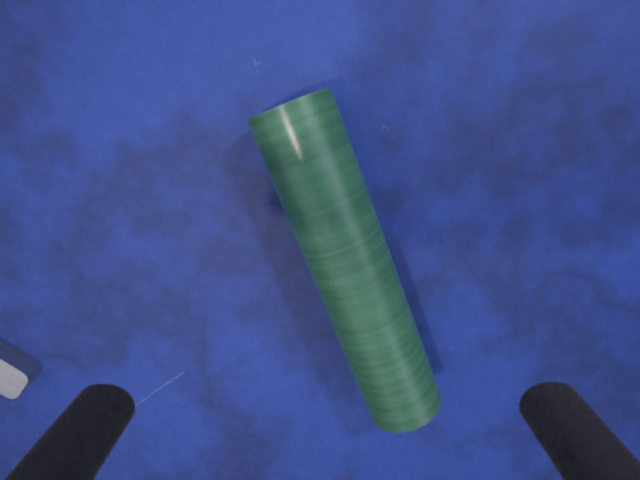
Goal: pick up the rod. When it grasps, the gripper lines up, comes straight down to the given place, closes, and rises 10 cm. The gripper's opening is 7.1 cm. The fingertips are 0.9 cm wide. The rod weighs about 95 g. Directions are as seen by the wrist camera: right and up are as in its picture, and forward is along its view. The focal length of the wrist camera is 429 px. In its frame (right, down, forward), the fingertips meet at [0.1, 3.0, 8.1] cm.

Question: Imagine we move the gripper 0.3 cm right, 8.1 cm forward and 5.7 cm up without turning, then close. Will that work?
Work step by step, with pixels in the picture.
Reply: Open fingertips: [236, 169] and [424, 167]
Their height above the table: 1.2 cm
Way in: clear.
The fingers overlap it by 2.0 cm from their tips.
Width at the pads: 3.3 cm
Once gripped, the pads press on it about 20° from head-on.
Weight: about 95 g
Center of mass: [353, 270], 4.2 cm horizontally from the middle of where it's gripped
The pads can hold that.
Answer: Yes
